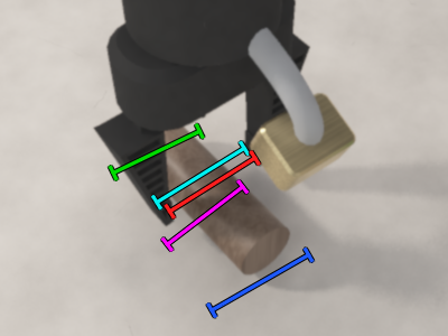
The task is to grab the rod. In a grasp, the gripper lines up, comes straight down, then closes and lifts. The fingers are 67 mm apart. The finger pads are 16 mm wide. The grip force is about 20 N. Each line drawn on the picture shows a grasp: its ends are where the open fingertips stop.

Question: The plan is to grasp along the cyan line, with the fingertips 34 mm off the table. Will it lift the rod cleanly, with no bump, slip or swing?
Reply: No
